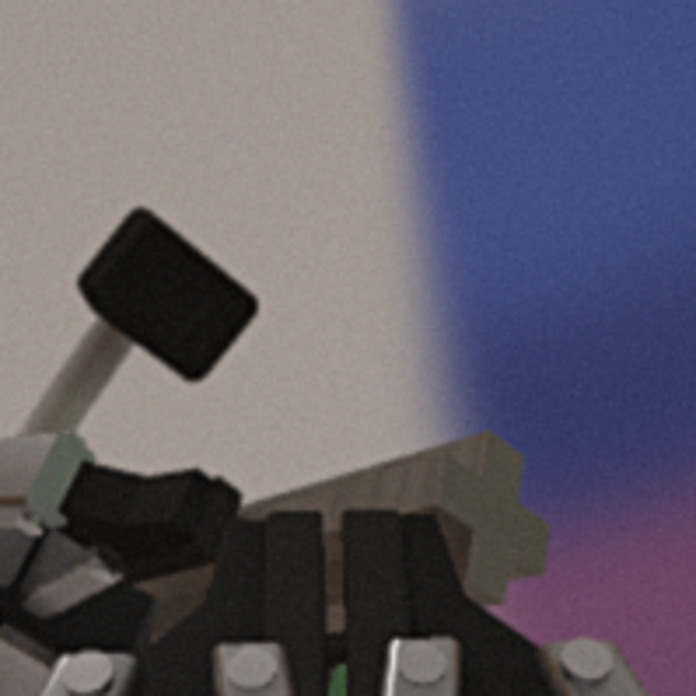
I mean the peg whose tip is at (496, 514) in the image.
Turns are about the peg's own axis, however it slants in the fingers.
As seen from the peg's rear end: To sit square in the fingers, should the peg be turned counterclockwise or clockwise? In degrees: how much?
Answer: 6.8° counterclockwise
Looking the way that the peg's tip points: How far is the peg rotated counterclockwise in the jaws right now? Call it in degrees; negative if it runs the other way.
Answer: -6.8
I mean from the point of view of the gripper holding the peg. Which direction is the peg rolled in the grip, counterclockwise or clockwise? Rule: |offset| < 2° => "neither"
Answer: Clockwise
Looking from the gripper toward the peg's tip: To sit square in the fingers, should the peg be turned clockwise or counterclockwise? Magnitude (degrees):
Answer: 6.8° counterclockwise
